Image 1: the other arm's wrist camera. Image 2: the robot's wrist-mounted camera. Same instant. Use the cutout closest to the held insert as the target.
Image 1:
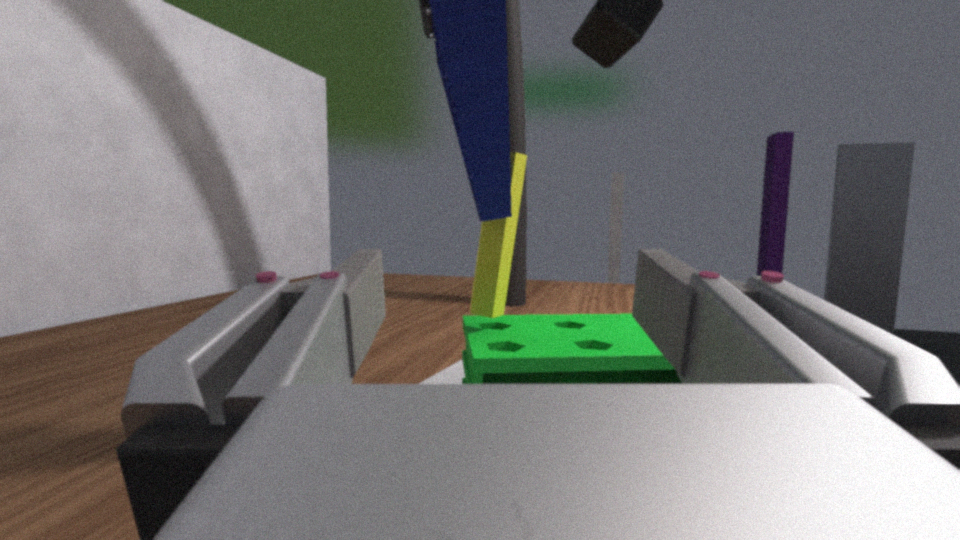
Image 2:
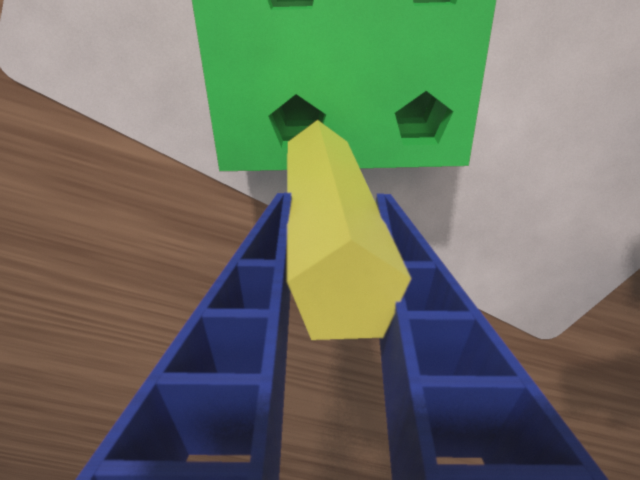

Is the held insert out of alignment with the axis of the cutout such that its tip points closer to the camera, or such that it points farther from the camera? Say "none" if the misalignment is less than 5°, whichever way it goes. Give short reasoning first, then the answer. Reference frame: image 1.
If it were straight, the held insert would be seen about 78° from end-on
It's seen about 75° from end-on
Its rear end leans 78 - 75 = 3° closer to the camera, so its tip points farther from the camera
So: none
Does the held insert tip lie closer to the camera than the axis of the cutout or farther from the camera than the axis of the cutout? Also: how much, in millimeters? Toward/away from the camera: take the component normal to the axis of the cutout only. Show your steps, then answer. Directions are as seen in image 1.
Image 1: tip at (485, 312), cutout at (494, 325)
Image 2: tip at (317, 151), cutout at (297, 124)
Let g be the gap along the axis, d the offset away from image 1's camera, and s the offset to the right in image 1
s ≈ -5.9 mm
In image 1 it looks 7.8 mm out along the axis: 0.97 g + 0.23 d = 7.8
In image 2 it looks 8.3 mm across the axis (right is positive): -1.0 d - 0.07 s = 8.3
Solving: g = 9.9 mm, d = -7.9 mm
So: 7.9 mm closer
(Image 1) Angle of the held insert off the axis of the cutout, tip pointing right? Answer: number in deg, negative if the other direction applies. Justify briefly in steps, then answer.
Tip at (485, 312)
50 mm back along its center line: (496, 229)
If it were straight, that would be at (486, 228)
The difference has a component of 10.8 px right
At about 1.71 px/mm, that's 10.8 / 1.71 = 6.3 mm
Its rear end leans asin(6.3 / 50) = 7° that way, so its tip points left
So: -7
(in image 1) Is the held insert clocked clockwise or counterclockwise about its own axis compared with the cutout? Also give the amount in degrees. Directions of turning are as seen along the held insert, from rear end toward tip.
2° clockwise
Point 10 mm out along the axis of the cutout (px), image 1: (494, 309)
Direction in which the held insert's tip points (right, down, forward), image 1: [-0.13, 0.98, 0.18]
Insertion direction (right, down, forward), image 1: [-0.01, 0.99, 0.12]
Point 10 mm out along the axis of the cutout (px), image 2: (296, 134)
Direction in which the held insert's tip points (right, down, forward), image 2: [-0.06, -0.44, 0.89]
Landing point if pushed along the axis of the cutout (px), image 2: (317, 141)
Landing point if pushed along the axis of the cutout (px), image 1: (485, 328)
